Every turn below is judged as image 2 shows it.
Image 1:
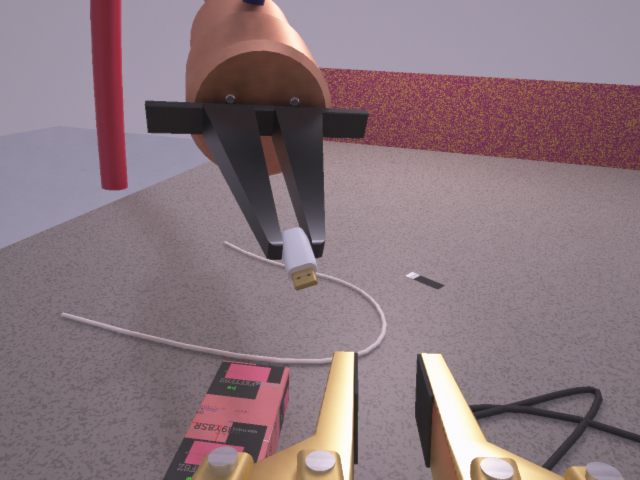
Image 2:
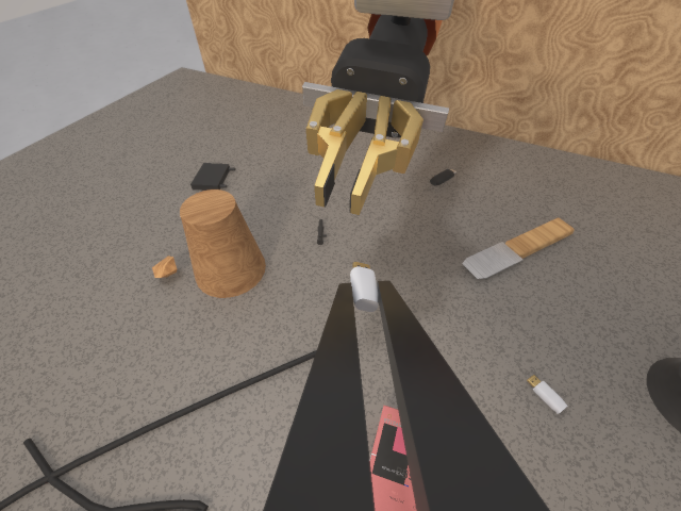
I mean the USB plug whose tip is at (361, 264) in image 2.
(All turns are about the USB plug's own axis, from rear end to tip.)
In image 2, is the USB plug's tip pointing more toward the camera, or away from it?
away
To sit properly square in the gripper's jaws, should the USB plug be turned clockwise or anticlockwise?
anticlockwise
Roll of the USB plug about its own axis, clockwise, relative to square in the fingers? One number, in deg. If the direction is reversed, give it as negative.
19
